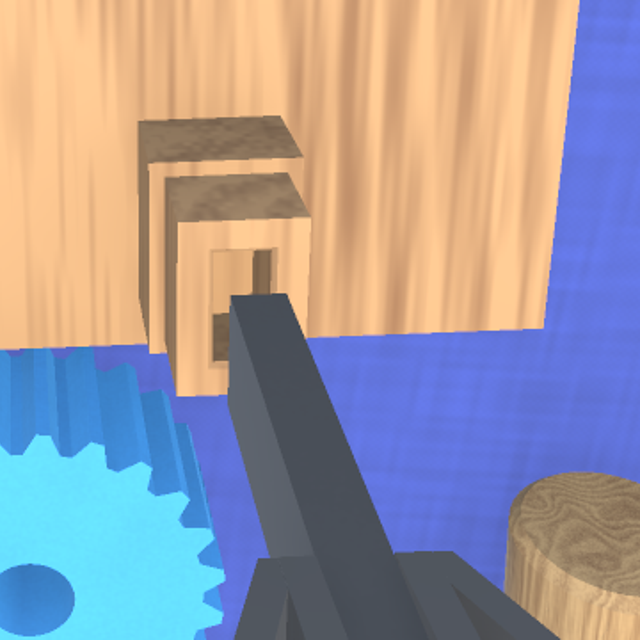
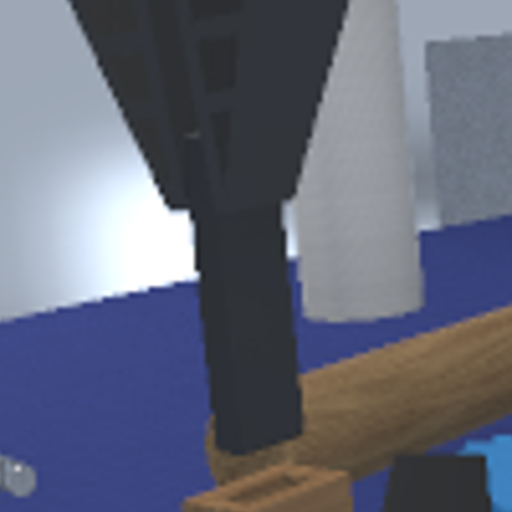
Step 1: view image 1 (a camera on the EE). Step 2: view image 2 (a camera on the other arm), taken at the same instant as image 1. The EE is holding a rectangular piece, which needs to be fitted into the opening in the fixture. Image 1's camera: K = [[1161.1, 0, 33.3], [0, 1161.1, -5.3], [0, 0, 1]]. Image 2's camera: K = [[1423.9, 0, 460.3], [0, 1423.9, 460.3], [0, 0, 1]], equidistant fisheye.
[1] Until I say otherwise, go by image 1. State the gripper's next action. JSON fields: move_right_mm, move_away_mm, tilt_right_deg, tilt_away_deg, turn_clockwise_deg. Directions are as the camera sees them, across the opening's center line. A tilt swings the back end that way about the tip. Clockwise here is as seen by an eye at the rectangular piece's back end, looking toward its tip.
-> {"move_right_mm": 0.0, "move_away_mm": -0.2, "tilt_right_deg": 0, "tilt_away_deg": -1, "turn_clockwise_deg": 0}
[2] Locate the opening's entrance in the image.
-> (242, 309)
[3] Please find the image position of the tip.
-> (254, 345)
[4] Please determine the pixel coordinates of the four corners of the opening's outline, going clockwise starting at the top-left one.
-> (214, 254), (272, 252), (269, 362), (212, 364)
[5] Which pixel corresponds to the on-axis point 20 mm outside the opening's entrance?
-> (278, 414)
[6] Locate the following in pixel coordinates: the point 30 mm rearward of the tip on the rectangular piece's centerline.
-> (321, 541)
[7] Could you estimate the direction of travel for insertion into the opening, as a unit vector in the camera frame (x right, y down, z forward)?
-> [-0.02, -0.29, 0.96]
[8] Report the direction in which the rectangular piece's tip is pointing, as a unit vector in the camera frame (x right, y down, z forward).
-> [-0.02, -0.30, 0.95]
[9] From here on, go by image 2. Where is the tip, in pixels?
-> (261, 445)
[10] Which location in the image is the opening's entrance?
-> (266, 487)
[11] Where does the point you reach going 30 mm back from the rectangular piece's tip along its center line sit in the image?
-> (242, 265)
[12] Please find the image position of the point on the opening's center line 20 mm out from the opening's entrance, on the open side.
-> (252, 369)
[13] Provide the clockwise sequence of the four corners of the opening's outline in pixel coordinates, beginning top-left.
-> (219, 497), (283, 472), (312, 477), (248, 502)
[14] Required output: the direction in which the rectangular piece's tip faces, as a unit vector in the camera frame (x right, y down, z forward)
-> [0.07, 0.96, 0.26]
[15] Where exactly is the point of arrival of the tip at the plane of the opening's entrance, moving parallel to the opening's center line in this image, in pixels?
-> (266, 486)
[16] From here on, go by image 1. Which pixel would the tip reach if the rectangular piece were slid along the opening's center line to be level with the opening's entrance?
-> (243, 310)
